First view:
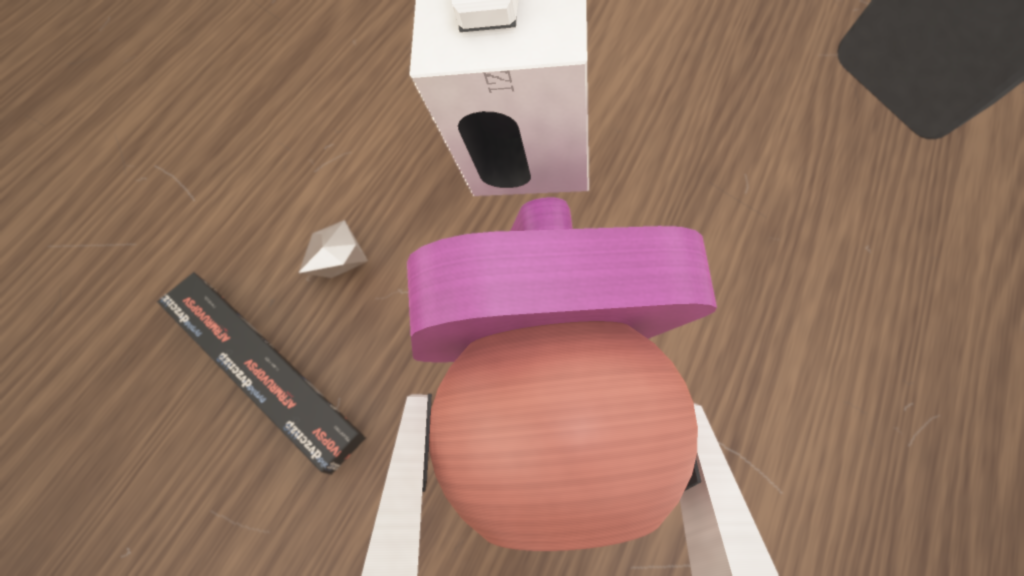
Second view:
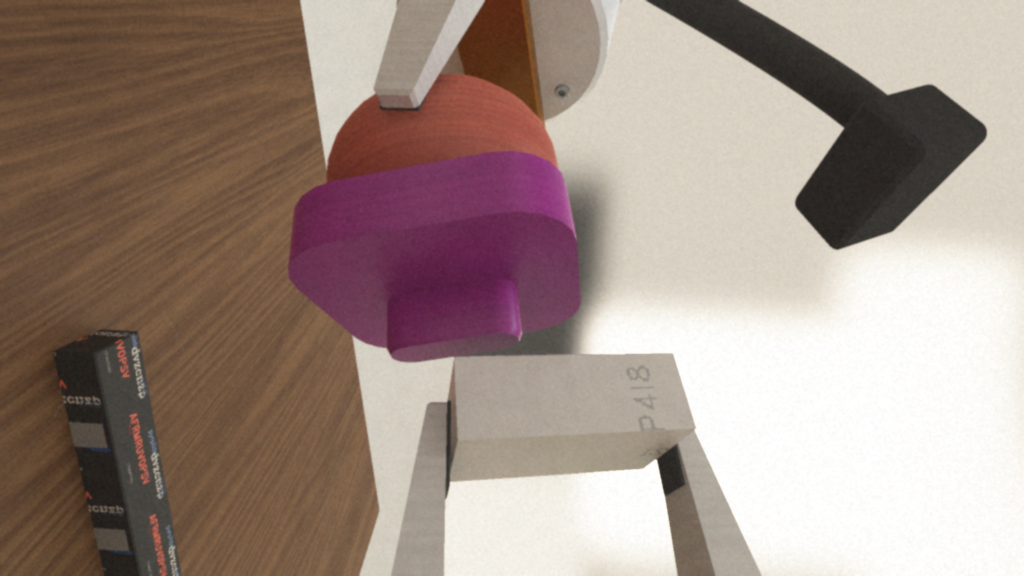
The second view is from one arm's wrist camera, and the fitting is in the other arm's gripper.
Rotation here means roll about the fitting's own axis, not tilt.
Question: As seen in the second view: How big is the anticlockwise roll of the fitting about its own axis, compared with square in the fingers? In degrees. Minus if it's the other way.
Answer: -0.1

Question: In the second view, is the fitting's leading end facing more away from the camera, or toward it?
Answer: Toward

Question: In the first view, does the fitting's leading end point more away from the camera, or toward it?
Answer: Away
